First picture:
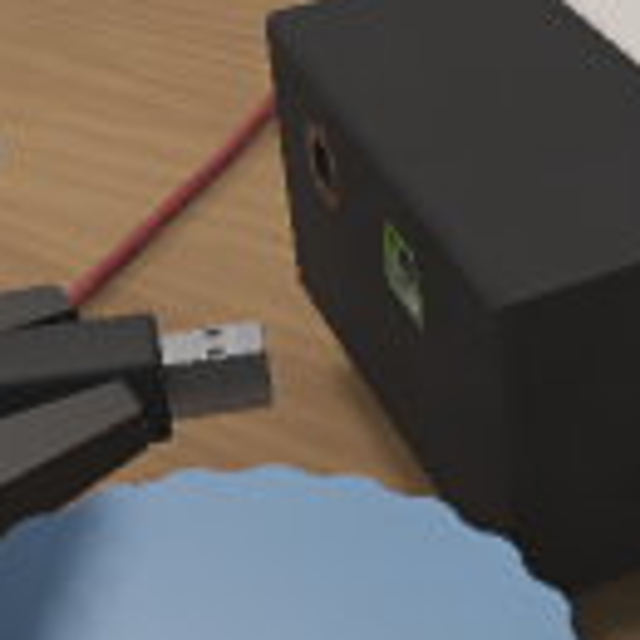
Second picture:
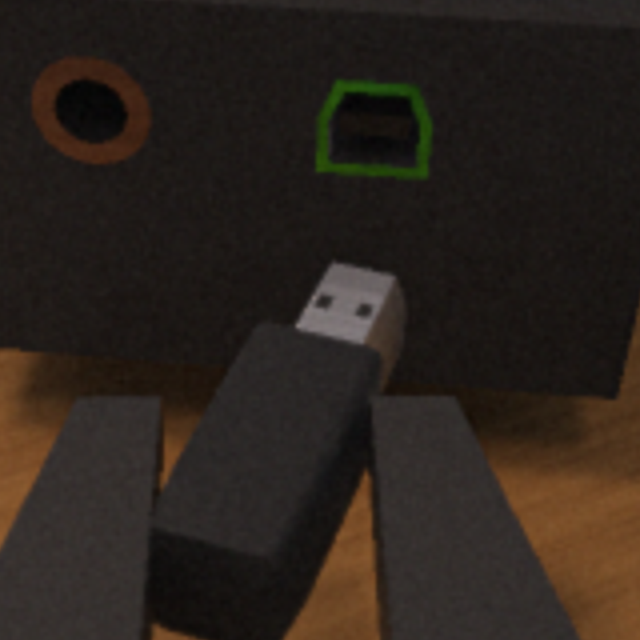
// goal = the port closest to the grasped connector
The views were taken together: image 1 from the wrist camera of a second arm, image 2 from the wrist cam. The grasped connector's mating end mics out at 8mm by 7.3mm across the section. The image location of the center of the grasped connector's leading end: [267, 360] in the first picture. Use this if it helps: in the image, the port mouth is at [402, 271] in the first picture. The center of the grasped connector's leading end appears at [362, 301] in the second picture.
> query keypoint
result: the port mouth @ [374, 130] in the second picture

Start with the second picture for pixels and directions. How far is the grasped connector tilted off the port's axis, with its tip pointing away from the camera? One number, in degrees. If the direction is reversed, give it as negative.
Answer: 0

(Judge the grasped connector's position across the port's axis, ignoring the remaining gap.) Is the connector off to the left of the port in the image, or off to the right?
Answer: It's off to the right.

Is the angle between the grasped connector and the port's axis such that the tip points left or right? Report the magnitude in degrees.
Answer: Right, 13 degrees

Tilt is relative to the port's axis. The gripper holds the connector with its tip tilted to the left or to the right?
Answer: The tip is tilted to the right.

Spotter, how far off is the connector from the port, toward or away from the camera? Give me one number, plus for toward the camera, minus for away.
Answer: -6 mm

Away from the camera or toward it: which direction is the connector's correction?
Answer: Toward the camera.
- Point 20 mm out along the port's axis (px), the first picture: [238, 320]
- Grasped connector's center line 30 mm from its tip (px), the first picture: [9, 396]
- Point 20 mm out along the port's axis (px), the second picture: [357, 261]
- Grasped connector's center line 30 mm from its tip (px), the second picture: [238, 540]
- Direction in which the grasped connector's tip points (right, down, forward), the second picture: [0.35, -0.64, 0.68]
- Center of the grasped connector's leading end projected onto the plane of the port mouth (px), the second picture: [376, 187]
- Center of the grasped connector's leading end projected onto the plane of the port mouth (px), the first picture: [408, 317]

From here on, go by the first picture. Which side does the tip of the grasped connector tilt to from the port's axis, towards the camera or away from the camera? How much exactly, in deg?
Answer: Towards, 10 degrees

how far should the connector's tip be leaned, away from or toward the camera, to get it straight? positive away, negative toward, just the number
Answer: +10°

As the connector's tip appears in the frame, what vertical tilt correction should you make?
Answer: Tip tilted up

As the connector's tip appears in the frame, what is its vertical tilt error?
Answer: Tip tilted down
